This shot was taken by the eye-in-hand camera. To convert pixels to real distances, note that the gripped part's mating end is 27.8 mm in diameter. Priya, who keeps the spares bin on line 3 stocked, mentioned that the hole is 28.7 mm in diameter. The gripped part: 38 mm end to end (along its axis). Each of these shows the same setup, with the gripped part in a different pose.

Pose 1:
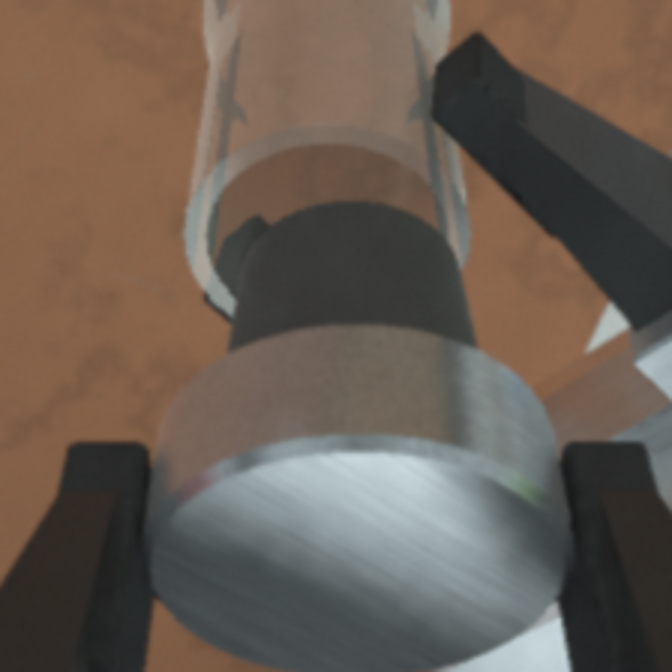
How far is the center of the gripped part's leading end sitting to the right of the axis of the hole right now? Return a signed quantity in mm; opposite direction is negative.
2.6
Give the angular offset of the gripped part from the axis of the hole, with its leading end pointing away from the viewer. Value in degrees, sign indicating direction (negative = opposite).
-2
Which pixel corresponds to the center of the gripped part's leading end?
(350, 285)
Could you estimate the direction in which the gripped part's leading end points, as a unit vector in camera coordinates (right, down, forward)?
[0.02, -0.67, 0.74]
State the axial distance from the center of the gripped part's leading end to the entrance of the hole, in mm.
5.9 mm

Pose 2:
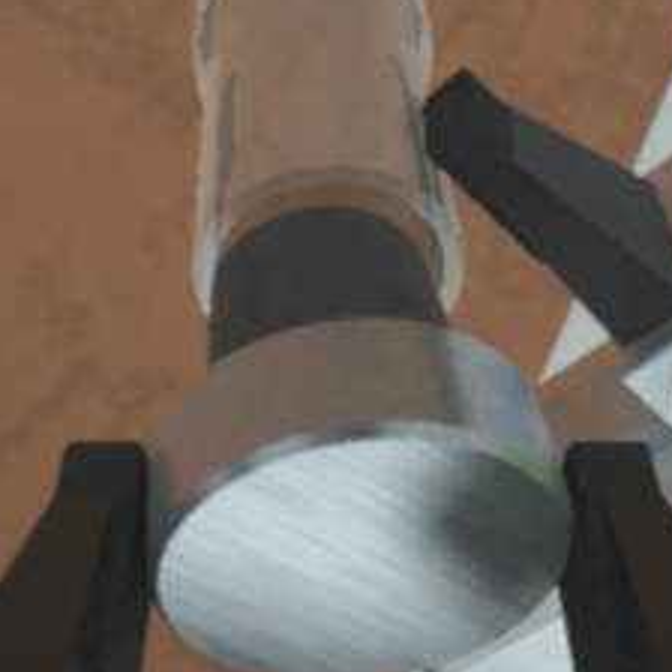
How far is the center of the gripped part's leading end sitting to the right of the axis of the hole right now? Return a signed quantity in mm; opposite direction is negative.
-1.2
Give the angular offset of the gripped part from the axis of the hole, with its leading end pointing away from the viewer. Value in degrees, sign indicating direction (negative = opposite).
0
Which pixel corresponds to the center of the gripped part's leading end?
(320, 292)
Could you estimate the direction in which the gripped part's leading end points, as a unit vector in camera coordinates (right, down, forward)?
[-0.09, -0.64, 0.77]
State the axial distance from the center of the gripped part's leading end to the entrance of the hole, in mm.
8.3 mm

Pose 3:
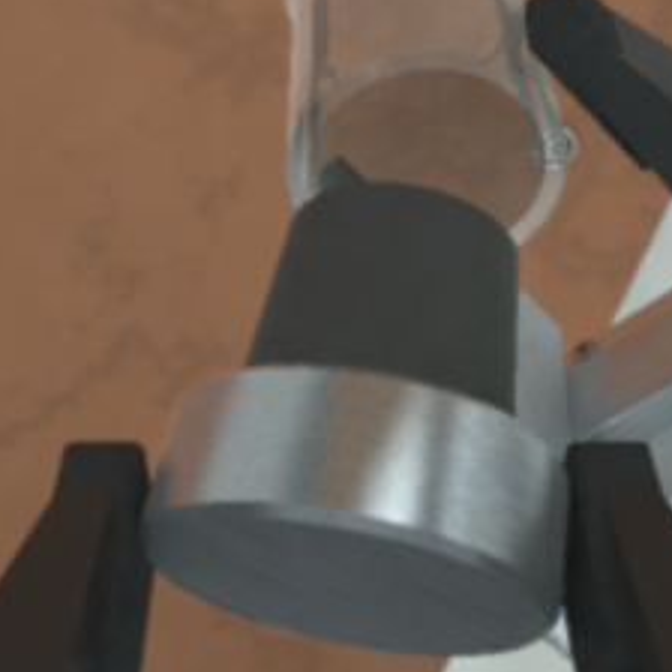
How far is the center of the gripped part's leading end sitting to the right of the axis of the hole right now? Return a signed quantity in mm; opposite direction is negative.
-3.7
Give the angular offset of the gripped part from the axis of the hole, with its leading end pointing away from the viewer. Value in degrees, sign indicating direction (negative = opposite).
-16
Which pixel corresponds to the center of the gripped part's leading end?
(402, 252)
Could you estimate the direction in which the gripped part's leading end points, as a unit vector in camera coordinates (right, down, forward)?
[0.19, -0.82, 0.53]
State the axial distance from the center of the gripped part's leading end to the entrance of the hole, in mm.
15.7 mm

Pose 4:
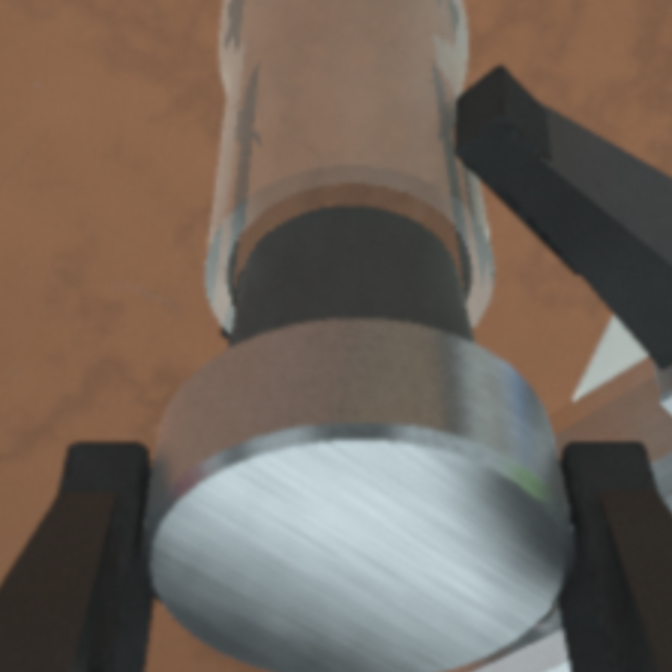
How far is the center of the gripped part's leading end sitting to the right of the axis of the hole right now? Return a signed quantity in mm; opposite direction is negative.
0.0
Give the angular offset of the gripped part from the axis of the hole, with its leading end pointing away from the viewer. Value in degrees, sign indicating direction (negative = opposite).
0
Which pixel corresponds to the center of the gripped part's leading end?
(349, 291)
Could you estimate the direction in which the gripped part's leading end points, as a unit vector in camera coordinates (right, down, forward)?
[0.01, -0.64, 0.77]
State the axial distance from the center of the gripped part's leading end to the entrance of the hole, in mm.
1.7 mm

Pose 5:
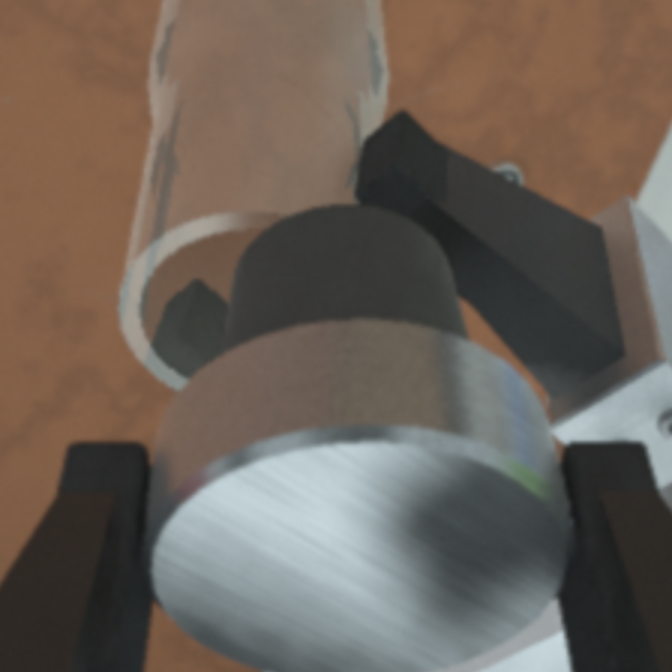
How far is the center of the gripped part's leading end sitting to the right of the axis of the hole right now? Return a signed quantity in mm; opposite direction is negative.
10.2
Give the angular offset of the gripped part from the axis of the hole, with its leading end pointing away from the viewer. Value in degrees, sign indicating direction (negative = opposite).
0
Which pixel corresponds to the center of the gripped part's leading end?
(341, 290)
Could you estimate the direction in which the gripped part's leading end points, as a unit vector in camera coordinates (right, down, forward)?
[-0.01, -0.64, 0.76]
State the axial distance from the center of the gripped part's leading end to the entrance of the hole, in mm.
4.4 mm

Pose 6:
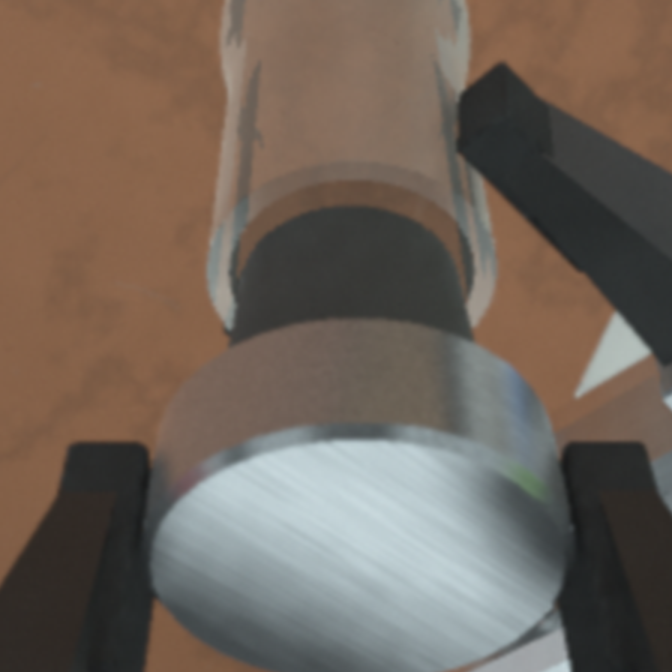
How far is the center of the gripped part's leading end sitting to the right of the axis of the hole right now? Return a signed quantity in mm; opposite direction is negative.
-0.3
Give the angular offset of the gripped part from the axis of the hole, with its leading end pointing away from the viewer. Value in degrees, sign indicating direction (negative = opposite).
0
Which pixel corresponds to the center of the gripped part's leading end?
(349, 291)
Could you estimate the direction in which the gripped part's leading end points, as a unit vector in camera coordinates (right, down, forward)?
[0.01, -0.64, 0.77]
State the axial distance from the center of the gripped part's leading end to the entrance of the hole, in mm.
1.9 mm

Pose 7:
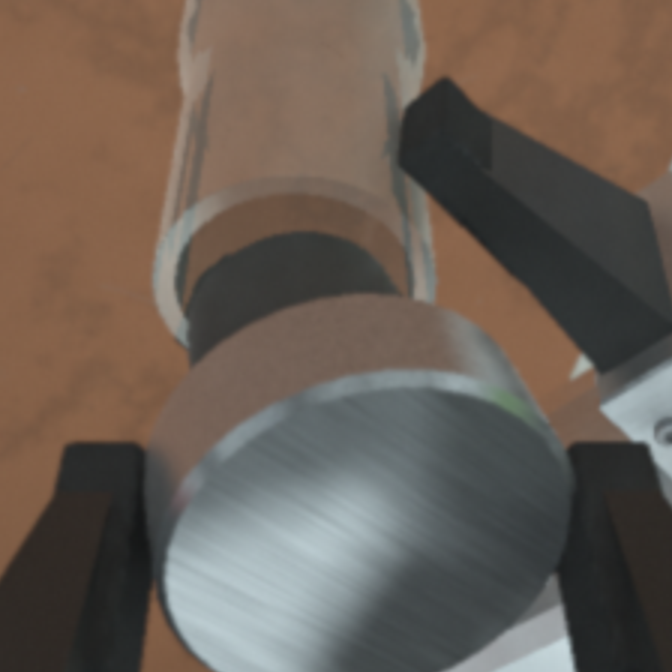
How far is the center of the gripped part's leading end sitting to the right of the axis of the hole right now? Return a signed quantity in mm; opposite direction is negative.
0.1
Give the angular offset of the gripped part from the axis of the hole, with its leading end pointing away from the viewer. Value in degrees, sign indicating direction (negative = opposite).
11
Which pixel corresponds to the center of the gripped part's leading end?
(293, 326)
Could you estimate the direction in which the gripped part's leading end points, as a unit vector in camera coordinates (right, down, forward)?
[-0.19, -0.48, 0.86]
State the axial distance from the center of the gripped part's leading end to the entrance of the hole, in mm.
3.9 mm

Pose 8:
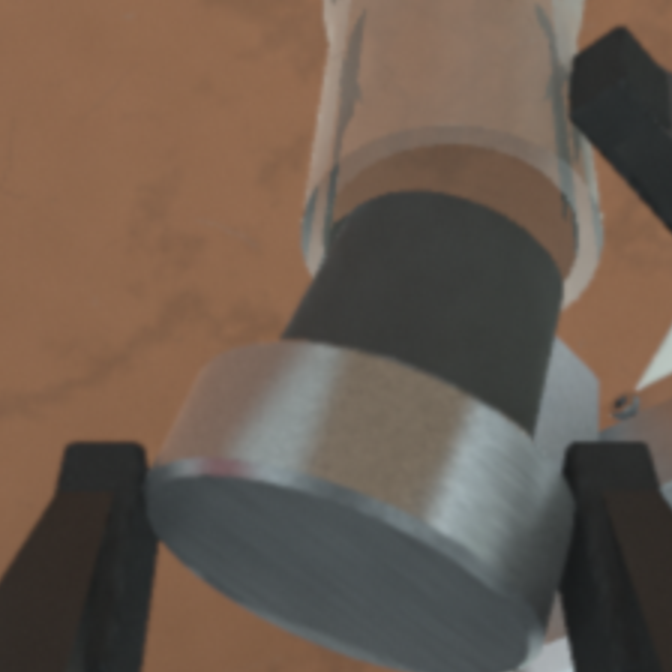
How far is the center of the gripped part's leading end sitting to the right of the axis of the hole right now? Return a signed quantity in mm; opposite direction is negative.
0.0
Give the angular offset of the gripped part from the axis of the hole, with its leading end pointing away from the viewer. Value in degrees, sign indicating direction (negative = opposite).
-9
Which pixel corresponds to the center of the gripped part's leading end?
(449, 270)
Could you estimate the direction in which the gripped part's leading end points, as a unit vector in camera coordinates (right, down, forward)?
[0.36, -0.75, 0.56]
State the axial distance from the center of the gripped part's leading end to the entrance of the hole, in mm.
4.1 mm
